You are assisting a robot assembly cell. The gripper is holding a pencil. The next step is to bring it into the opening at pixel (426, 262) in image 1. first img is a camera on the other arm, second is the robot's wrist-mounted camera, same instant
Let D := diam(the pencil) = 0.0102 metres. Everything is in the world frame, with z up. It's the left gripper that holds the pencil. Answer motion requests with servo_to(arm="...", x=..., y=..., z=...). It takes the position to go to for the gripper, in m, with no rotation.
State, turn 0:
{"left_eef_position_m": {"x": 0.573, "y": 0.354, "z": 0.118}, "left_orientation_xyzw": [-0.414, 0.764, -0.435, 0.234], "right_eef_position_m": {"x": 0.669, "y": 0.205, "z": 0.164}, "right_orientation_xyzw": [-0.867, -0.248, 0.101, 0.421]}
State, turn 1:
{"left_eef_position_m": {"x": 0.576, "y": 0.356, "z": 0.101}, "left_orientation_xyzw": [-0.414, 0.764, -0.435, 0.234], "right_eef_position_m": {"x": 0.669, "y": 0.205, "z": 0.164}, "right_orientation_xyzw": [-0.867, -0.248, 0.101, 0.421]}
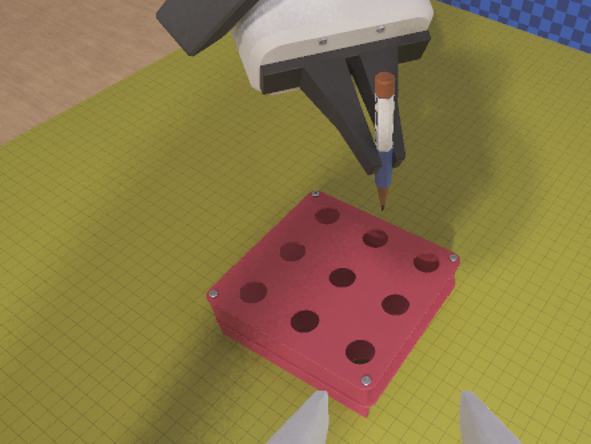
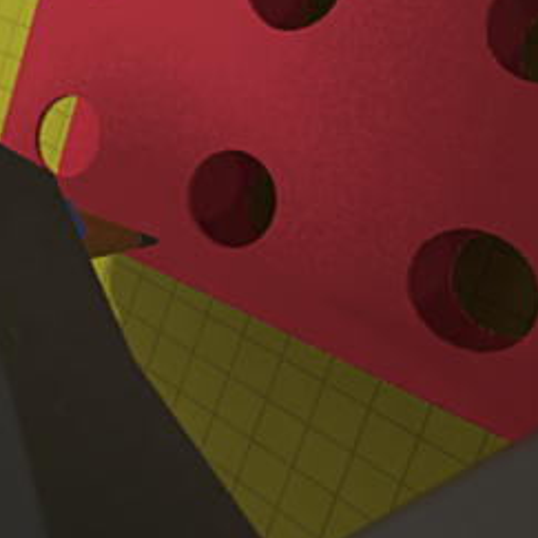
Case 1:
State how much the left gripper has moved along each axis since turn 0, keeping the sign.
{"x": 0.003, "y": 0.002, "z": -0.017}
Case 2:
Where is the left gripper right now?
{"x": 0.576, "y": 0.356, "z": 0.101}
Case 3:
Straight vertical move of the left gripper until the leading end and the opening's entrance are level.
servo_to(arm="left", x=0.576, y=0.356, z=0.082)
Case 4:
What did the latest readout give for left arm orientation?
[-0.414, 0.764, -0.435, 0.234]
